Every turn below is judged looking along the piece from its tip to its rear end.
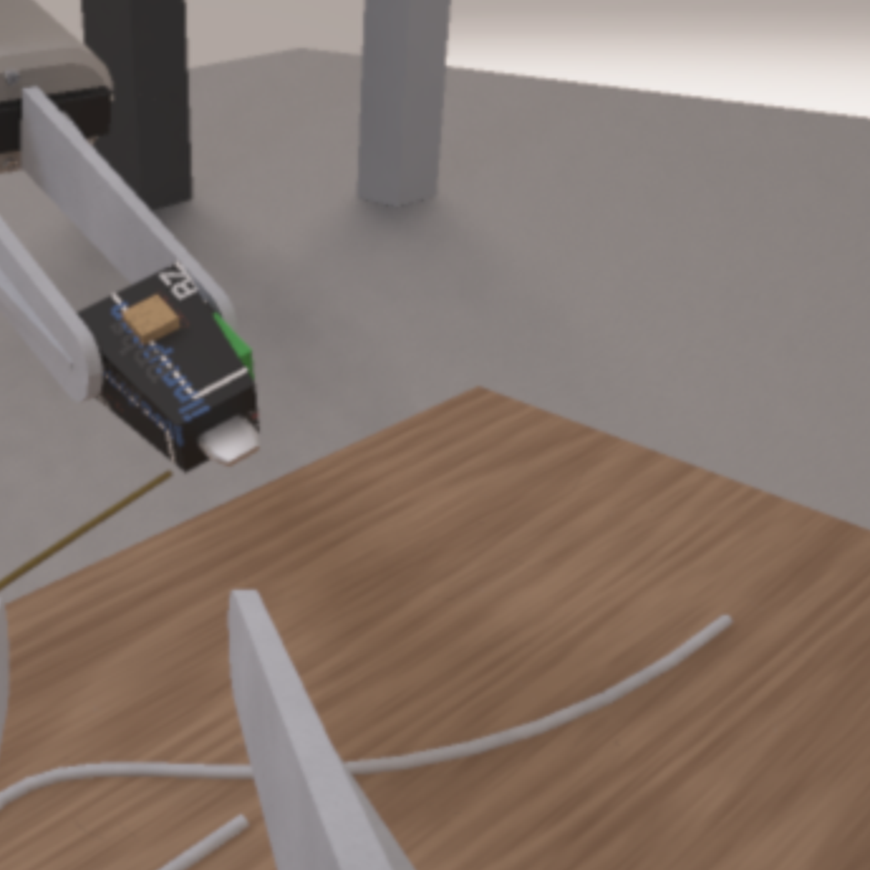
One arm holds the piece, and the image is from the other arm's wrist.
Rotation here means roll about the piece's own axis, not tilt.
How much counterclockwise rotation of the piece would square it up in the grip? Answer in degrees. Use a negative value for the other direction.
-15.7
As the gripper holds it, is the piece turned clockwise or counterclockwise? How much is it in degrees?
15.7 deg counterclockwise
